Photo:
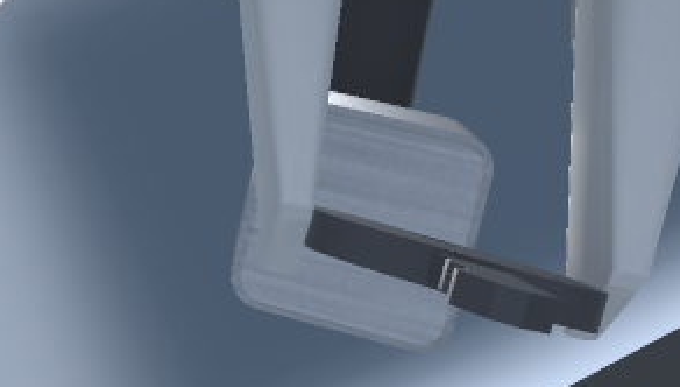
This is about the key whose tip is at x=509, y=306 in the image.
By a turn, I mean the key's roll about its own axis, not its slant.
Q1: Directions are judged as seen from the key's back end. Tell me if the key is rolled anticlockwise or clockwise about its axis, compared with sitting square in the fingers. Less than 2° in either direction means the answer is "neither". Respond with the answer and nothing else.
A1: Anticlockwise

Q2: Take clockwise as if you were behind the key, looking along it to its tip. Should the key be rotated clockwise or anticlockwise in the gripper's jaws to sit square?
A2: Clockwise
